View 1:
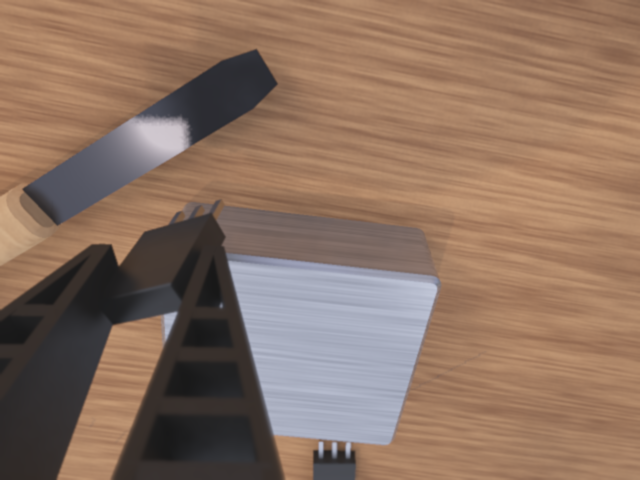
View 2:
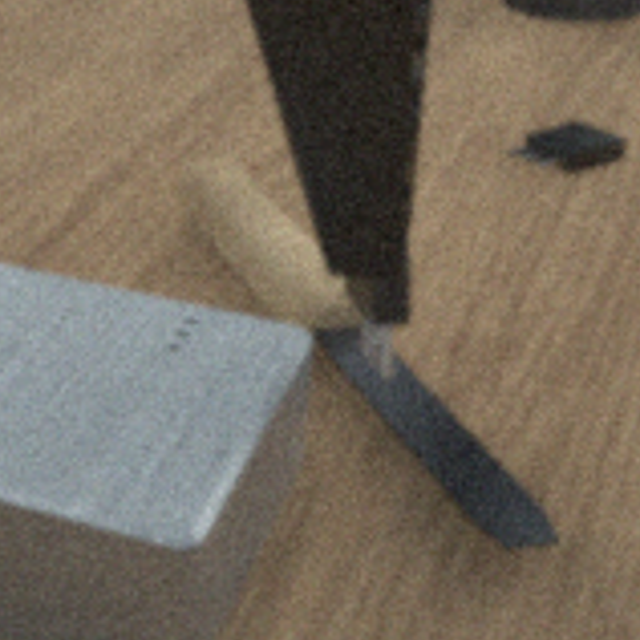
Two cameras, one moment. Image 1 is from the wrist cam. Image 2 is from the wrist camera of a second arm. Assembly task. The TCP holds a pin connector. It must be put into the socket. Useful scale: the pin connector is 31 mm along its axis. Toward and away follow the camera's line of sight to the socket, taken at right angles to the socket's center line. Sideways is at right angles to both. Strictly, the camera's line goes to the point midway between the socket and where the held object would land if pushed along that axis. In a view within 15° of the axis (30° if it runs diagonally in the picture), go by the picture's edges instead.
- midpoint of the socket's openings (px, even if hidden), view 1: (207, 321)
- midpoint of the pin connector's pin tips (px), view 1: (200, 208)
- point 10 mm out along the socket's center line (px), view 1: (198, 348)
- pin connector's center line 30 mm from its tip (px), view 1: (142, 302)
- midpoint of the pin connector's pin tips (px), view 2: (376, 365)
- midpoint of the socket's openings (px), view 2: (182, 332)
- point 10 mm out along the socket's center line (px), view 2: (185, 279)
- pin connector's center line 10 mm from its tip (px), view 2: (376, 306)
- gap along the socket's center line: 1.0 mm
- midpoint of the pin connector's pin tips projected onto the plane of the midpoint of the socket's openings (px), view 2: (376, 370)
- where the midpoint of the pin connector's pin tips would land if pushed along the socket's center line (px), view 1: (201, 206)
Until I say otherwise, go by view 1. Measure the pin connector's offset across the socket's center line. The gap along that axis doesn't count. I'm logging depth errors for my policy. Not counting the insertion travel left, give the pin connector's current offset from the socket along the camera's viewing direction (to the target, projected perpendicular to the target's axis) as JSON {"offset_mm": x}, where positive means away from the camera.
{"offset_mm": -31.0}
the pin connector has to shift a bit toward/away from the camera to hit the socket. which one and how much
away, 31.0 mm
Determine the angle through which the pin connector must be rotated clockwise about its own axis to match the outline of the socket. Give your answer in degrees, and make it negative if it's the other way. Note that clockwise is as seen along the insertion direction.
28
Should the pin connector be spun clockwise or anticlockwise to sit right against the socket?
clockwise
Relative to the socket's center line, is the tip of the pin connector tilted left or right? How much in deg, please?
right, 4°
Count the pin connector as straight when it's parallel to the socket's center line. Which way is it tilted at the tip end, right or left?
right
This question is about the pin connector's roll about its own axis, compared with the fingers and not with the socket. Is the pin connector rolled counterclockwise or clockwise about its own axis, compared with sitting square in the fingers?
counterclockwise
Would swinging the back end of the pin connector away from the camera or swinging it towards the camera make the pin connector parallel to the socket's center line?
towards
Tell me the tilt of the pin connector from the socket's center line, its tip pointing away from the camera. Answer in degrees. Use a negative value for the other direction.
-8
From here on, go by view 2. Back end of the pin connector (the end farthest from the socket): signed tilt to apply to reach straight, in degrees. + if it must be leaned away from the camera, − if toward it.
-7°
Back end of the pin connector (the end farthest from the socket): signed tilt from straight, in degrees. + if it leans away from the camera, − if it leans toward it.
7°
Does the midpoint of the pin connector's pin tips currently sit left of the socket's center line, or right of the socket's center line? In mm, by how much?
right, 32.3 mm
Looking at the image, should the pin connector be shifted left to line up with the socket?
Yes
